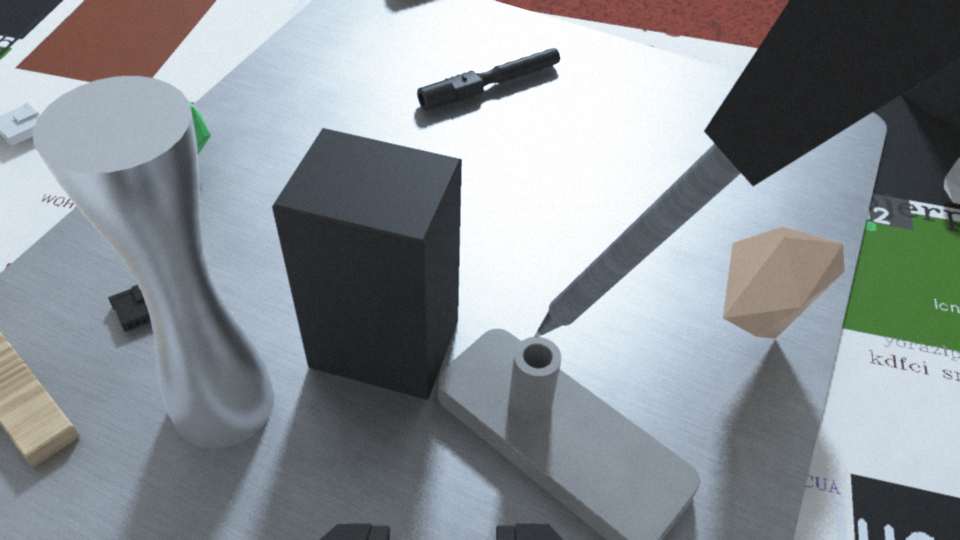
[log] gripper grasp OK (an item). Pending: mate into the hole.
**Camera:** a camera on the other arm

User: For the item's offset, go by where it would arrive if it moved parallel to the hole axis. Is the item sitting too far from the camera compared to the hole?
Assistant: No
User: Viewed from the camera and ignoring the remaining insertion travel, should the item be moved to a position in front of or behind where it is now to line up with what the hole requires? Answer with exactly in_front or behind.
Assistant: behind
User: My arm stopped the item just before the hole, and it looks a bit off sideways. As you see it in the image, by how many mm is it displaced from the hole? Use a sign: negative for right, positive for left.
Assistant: +1.7 mm
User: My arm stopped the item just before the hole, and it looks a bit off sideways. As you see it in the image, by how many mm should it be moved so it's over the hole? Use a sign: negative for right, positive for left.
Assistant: -1.7 mm
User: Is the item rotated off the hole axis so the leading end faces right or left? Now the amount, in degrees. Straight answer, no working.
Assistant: Left, 22°
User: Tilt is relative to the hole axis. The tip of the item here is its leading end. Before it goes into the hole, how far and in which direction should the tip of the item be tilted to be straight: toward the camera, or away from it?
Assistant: 5° toward the camera
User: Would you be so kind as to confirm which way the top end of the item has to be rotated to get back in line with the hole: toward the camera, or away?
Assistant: Away
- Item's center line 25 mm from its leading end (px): [575, 299]
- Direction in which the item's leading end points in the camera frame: [-0.39, 0.48, 0.79]
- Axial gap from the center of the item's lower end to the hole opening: 1.08 cm
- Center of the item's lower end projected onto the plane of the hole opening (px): [531, 357]
